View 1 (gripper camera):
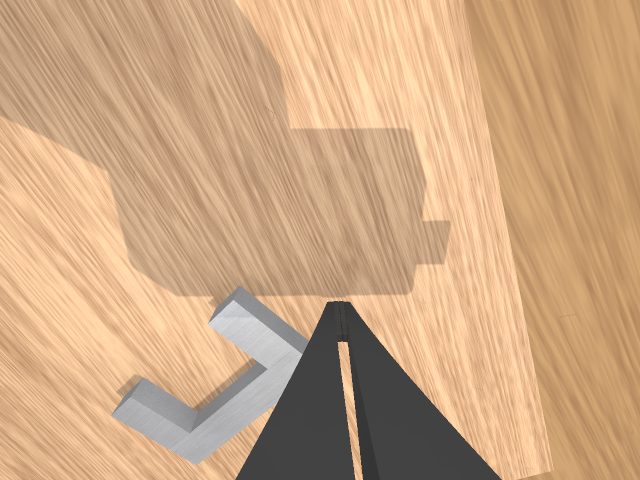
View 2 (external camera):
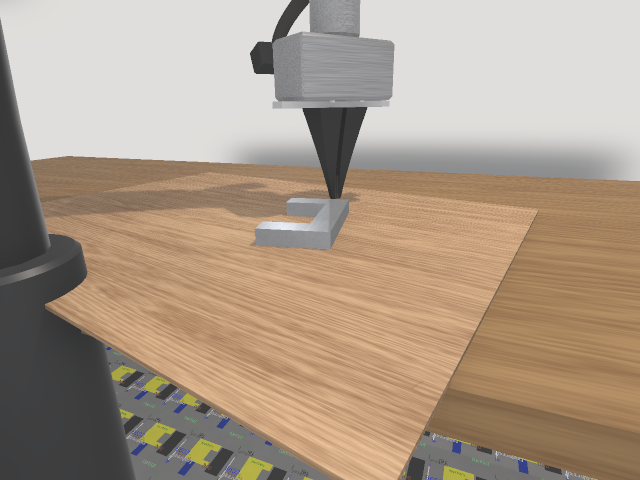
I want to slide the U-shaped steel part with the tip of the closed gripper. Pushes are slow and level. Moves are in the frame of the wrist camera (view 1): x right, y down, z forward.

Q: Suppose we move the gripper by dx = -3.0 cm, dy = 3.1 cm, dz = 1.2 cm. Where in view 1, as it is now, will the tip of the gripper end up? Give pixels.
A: [278, 359]

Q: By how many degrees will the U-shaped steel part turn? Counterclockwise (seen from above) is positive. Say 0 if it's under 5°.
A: 0
